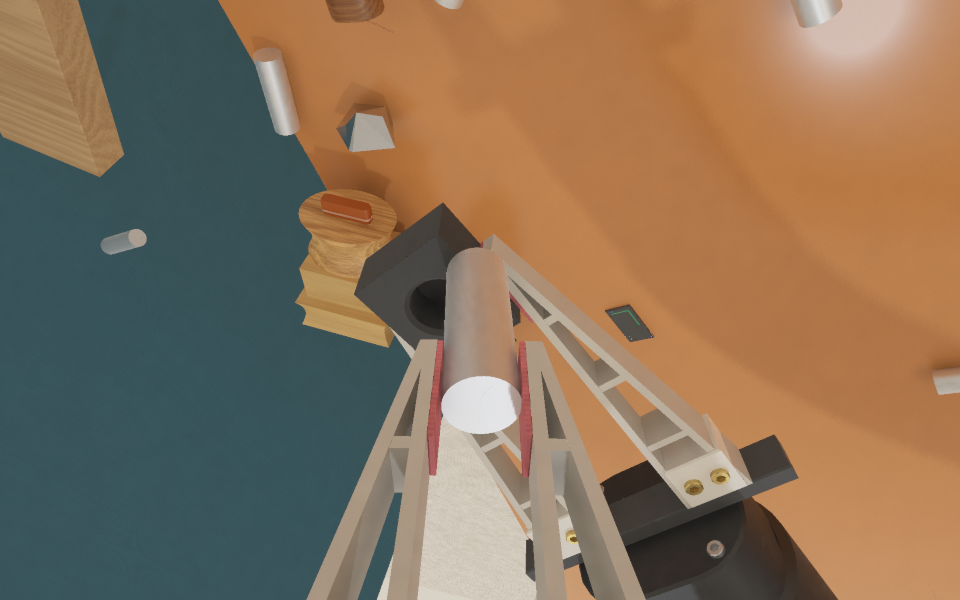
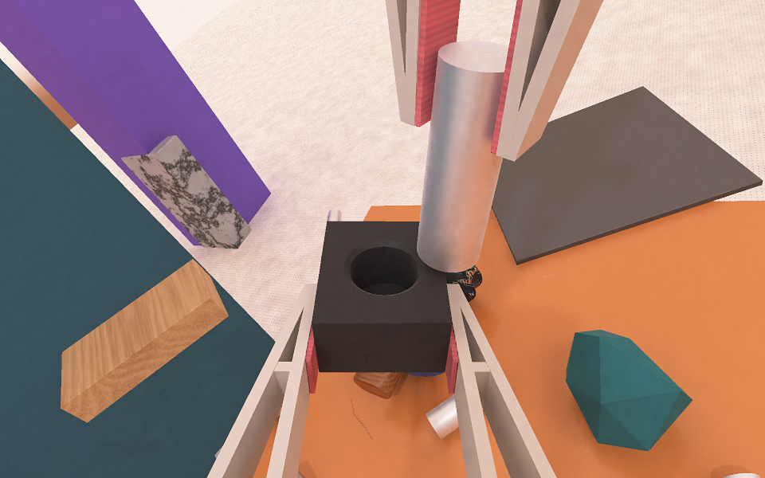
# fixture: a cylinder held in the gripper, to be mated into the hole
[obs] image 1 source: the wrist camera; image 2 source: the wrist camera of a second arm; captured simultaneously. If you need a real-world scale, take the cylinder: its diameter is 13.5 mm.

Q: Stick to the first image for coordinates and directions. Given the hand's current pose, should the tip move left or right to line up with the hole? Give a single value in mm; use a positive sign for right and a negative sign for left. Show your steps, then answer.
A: Tip at [476, 273], hole at [440, 307]
Gap along the axis ≈ 1.8 mm
Pushed straight in, it lands at [476, 269]
Its miss has a component of 33.6 px right
Scale that way ≈ 4.3 px/mm
Offset = 33.6 / 4.3 = 7.8 mm
Answer: -7.8
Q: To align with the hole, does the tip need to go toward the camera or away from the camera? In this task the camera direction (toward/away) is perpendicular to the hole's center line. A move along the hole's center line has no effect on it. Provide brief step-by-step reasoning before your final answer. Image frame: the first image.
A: The first image: tip at [476, 273], hole at [440, 307]
The second image: tip at [448, 249], hole at [384, 265]
Let g be the gap along the axis, d the offset away from the first image's camera, and s the offset to the right in the first image
s ≈ 7.8 mm
In the first image it looks -8.6 mm out along the axis: 0.59 g + 0.81 d - 0.04 s = -8.6
In the second image it looks 3.5 mm out along the axis: 0.72 g - 0.51 d - 0.47 s = 3.5
Solving: g = 1.8 mm, d = -11.5 mm
Answer: Away
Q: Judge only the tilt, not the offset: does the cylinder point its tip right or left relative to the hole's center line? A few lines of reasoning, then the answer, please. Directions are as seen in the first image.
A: Tip at [476, 273]
30 mm back along its center line: [480, 362]
If it were straight, that would be at [473, 362]
The difference has a component of 6.2 px right
At about 5.5 px/mm, that's 6.2 / 5.5 = 1.1 mm
Its tail end leans asin(1.1 / 30) = 2° that way, so its tip points left
Answer: Left
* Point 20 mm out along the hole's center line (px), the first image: [433, 363]
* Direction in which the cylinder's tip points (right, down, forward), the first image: [-0.03, -0.57, 0.82]
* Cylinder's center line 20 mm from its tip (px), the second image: [461, 170]
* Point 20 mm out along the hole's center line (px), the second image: [384, 186]
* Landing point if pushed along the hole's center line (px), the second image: [447, 256]
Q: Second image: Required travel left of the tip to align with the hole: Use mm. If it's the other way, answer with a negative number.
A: +13.2
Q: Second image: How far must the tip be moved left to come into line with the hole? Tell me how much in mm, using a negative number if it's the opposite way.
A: +13.2
